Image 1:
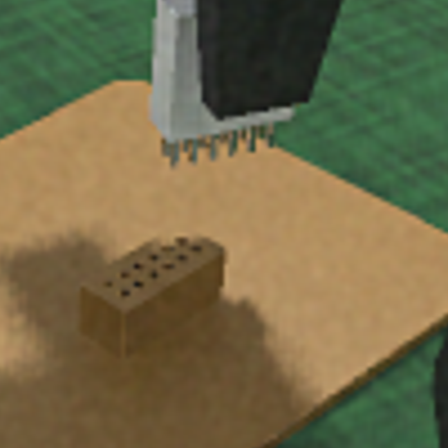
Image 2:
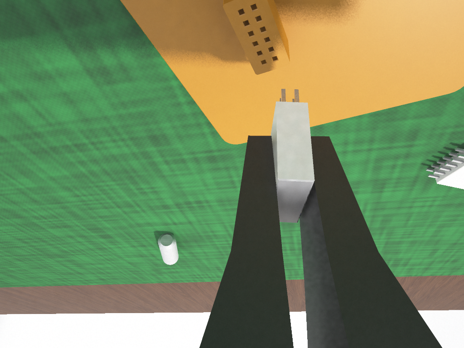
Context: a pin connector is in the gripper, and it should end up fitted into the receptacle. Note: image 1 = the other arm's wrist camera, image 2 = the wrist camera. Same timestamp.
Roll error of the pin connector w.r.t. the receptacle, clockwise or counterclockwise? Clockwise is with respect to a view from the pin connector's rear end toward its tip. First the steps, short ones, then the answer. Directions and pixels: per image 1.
Across its tip, its midline runs from [166, 161] to [268, 139]
Matched to the receptacle, that would run from [179, 172] to [254, 129]
So it's rolled about 24° clockwise
Final answer: Clockwise
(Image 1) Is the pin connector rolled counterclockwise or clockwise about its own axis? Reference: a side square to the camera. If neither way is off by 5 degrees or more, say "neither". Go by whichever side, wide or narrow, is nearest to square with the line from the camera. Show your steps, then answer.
Across its tip, its midline runs from [166, 161] to [268, 139]
Square to the camera, that would run from [162, 146] to [273, 154]
So it's rolled about 27° counterclockwise
Final answer: Counterclockwise
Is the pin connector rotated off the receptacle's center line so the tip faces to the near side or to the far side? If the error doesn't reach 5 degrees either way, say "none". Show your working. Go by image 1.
Tip at [217, 150]
10 mm back along its center line: [222, 99]
If it were straight, that would be at [222, 98]
The difference has a component of 0.7 px to the near side
At about 3.18 px/mm, that's 0.7 / 3.18 = 0.2 mm
Its rear end leans asin(0.2 / 10) = 1° that way, so its tip points to the far side
Final answer: none
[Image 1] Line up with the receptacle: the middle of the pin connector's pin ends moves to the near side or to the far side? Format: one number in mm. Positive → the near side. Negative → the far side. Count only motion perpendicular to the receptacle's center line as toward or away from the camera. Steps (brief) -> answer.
Image 1: tip at [217, 150], receptacle at [153, 266]
Image 2: tip at [285, 112], receptacle at [259, 37]
Let g be the gap along the axis, d the offset away from image 1's camera, and s the offset to the right in image 1
s ≈ 9.2 mm
In image 1 it looks 19.9 mm out along the axis: 0.8 g + 0.6 d - 0.01 s = 19.9
In image 2 it looks 7.1 mm across the axis (right is positive): 0.86 d - 0.51 s = 7.1
Solving: g = 14.7 mm, d = 13.7 mm
Final answer: 13.7
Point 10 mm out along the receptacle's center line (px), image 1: [156, 217]
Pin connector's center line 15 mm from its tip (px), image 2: [286, 154]
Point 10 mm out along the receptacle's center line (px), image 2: [259, 61]
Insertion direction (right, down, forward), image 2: [0.03, -0.85, 0.53]
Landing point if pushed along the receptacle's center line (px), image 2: [282, 77]
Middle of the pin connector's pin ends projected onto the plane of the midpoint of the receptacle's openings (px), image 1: [211, 222]
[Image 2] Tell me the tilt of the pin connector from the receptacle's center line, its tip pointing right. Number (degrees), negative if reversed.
1
